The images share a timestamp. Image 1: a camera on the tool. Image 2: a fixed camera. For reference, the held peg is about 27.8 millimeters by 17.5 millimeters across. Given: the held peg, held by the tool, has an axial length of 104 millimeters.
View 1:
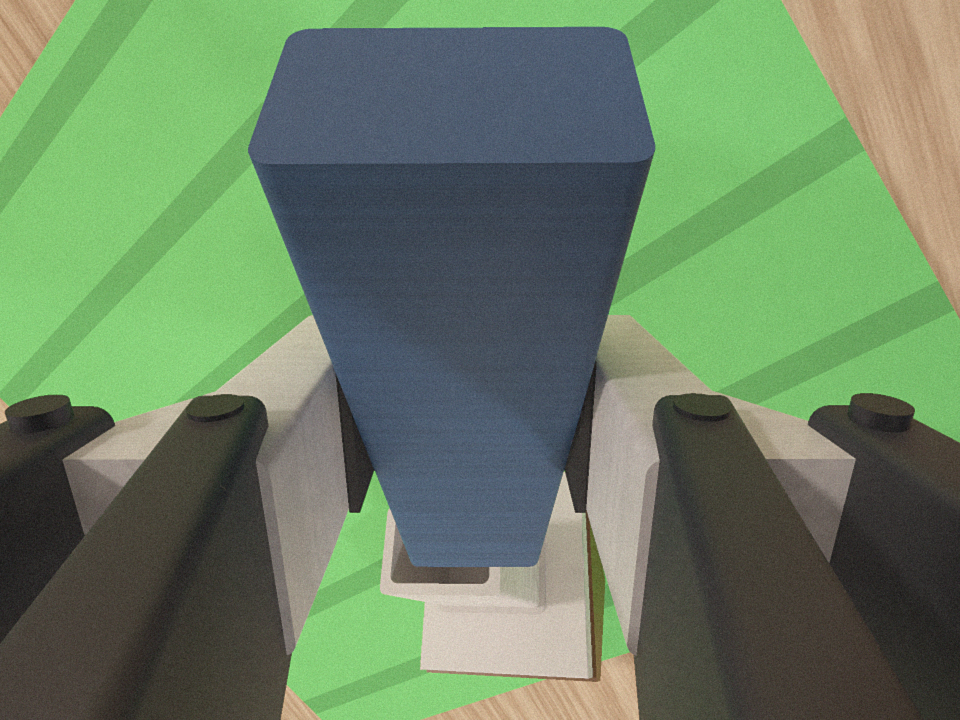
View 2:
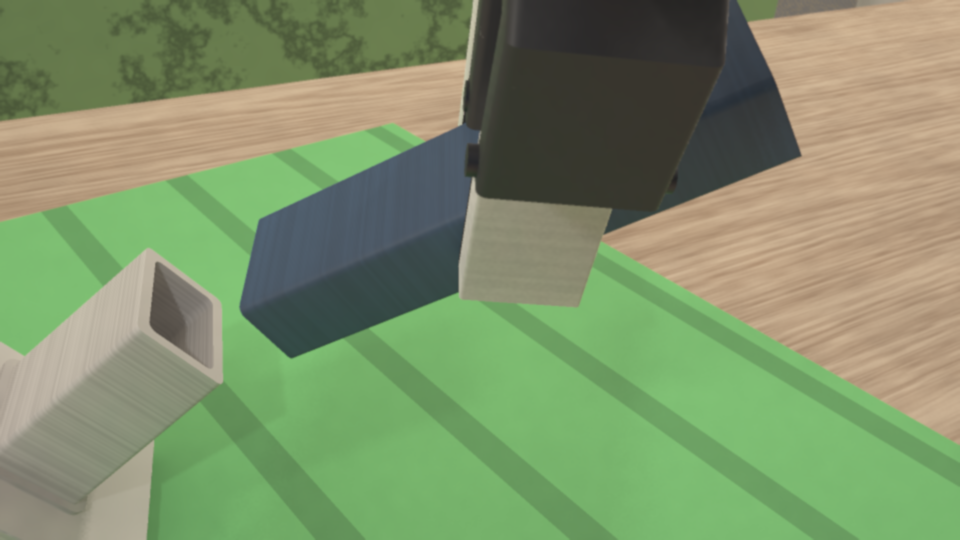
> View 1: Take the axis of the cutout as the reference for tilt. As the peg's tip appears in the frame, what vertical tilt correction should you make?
Tip tilted up
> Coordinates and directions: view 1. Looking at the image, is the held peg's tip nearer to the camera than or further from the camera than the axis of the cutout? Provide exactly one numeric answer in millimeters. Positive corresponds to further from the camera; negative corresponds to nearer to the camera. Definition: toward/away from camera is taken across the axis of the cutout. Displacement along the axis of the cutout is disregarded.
-17
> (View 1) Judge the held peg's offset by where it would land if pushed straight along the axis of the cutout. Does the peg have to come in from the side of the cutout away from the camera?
No
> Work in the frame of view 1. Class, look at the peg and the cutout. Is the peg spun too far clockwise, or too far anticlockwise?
anticlockwise
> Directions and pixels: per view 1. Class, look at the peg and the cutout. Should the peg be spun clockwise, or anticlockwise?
clockwise
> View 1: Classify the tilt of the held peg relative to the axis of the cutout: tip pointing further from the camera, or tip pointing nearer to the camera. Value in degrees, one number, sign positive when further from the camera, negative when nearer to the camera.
13
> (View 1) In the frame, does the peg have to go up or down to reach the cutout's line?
It has to go down in the frame.
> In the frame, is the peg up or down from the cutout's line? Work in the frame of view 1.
It's up from the line in the frame.
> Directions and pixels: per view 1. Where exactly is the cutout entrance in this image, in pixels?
(440, 548)
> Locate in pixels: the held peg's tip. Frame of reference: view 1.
(474, 526)
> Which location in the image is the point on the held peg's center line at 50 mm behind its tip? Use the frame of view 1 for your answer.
(469, 421)
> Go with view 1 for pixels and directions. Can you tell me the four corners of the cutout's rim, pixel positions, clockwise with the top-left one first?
(396, 516), (491, 513), (489, 584), (389, 583)
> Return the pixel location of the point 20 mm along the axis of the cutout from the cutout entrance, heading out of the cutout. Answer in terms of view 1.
(410, 536)
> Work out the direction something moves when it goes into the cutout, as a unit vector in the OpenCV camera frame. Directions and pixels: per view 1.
[0.31, 0.42, 0.85]
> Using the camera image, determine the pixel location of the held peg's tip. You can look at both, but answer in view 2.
(276, 286)
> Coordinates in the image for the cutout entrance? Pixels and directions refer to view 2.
(183, 313)
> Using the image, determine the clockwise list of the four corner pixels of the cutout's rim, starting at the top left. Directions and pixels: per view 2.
(155, 258), (213, 301), (213, 372), (148, 327)
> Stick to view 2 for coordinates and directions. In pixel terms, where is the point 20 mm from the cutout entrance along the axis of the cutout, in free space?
(246, 259)
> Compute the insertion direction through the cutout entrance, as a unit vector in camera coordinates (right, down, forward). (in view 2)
[-0.77, 0.62, 0.17]
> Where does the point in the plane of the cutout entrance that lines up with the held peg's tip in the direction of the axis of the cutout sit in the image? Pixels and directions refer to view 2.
(183, 364)
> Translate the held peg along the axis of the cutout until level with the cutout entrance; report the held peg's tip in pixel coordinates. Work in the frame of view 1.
(506, 544)
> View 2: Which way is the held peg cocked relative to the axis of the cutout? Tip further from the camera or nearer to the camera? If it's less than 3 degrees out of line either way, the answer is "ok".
further
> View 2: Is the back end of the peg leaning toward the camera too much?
Yes
